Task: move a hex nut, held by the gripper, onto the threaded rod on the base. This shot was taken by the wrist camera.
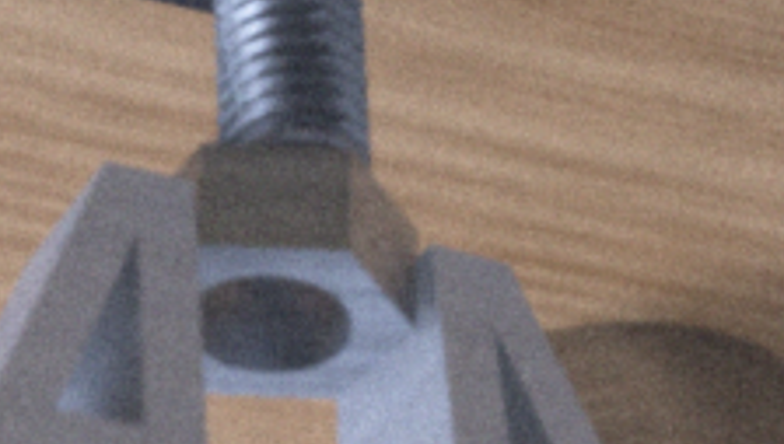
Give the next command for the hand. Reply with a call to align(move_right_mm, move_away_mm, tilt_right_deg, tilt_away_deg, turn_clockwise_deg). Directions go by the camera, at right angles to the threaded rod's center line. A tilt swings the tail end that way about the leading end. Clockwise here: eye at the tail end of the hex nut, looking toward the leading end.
align(0.9, -1.6, 4, 4, 0)
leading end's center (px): (274, 218)
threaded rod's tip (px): (295, 180)
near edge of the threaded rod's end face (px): (294, 136)
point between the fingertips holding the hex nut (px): (267, 265)
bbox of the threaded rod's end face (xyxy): [221, 136, 370, 222]
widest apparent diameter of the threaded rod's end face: 150 px
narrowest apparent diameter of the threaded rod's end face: 85 px
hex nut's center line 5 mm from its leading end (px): (268, 323)
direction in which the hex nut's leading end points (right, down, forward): [0.09, -0.84, 0.53]

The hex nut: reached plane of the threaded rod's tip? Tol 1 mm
yes
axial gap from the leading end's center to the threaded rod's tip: 0.7 mm
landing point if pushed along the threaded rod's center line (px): (273, 204)
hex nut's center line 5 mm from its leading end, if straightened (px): (278, 328)
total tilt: 6°
